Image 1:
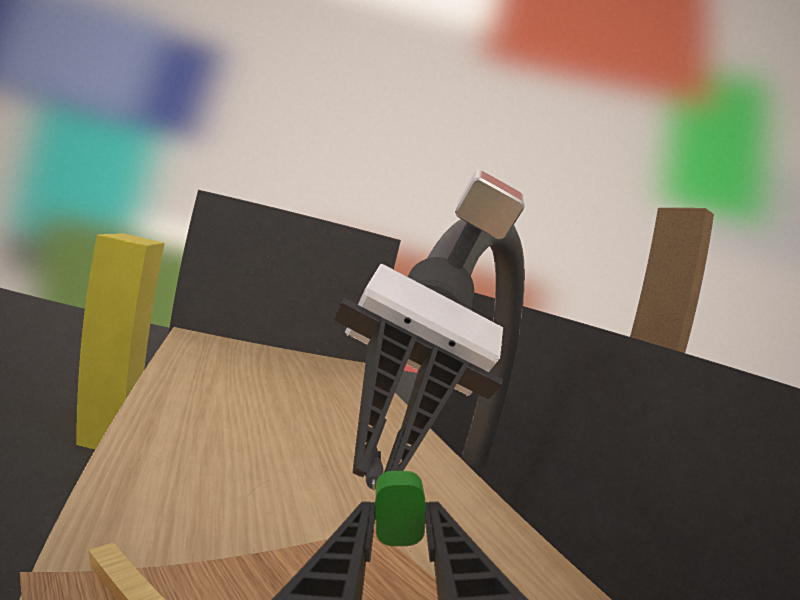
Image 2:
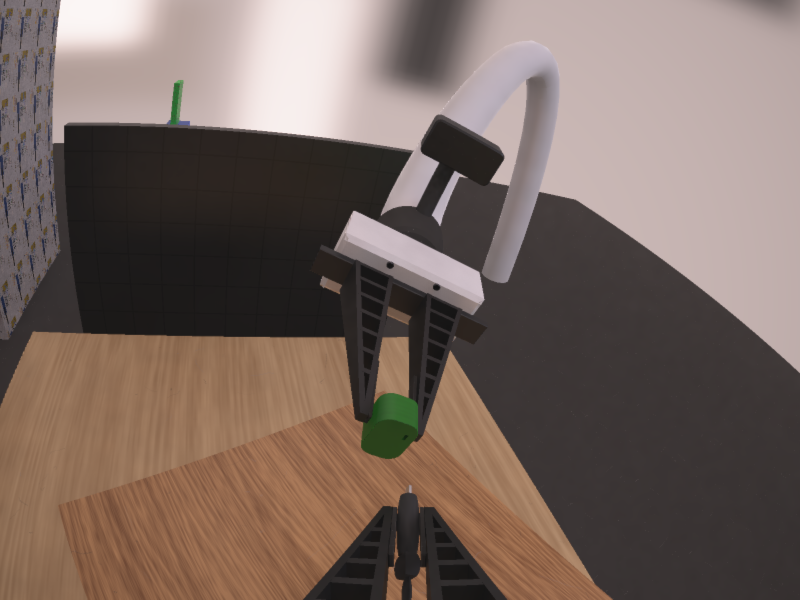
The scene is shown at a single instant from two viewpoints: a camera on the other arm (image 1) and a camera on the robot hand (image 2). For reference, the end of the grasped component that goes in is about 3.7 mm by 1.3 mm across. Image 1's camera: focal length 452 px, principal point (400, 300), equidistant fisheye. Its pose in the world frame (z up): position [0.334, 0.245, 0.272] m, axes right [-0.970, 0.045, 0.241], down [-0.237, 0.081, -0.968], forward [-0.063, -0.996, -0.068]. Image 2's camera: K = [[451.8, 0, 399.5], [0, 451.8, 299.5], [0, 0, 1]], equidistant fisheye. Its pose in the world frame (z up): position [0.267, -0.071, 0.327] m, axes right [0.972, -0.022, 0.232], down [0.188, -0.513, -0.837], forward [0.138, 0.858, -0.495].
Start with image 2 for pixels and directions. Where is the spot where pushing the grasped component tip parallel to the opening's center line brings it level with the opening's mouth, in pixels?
(409, 450)
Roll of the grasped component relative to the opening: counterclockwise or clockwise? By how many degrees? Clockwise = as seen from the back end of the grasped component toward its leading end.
Unclear from this view: probably between 14 degrees clockwise and 17 degrees counterclockwise. I'd look again from closer, or from another side.
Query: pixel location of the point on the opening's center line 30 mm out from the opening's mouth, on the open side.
(403, 493)
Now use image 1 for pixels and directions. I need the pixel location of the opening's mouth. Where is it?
(386, 489)
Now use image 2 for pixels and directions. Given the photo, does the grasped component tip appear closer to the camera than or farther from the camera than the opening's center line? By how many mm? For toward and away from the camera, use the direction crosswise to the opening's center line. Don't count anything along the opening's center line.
10 mm farther
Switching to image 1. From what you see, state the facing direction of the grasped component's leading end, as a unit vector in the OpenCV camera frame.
[0.03, 0.00, -1.00]
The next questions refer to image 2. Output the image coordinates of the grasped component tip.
(408, 487)
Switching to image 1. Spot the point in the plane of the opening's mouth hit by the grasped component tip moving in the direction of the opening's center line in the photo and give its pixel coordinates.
(372, 505)
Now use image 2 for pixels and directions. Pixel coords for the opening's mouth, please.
(405, 437)
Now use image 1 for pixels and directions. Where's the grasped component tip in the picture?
(373, 487)
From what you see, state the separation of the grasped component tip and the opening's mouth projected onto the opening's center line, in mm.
21
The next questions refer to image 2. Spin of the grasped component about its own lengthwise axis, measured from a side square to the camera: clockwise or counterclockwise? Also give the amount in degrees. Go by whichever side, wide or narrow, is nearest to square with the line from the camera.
Can't tell exactly from this view: somewhere between 64 degrees clockwise and 17 degrees clockwise. I'd look again from closer, or from another side.
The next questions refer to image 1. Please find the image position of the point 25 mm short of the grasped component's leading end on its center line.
(374, 468)
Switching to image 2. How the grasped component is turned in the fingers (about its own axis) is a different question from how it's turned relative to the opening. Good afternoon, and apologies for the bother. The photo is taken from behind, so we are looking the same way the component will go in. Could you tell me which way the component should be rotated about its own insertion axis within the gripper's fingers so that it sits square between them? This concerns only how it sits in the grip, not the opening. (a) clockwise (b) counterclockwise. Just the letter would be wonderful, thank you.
b
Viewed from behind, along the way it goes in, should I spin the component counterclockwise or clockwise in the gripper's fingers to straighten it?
counterclockwise
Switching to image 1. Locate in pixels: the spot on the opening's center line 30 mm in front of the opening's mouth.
(386, 465)
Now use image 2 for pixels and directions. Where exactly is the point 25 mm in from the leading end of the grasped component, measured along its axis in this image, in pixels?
(407, 537)
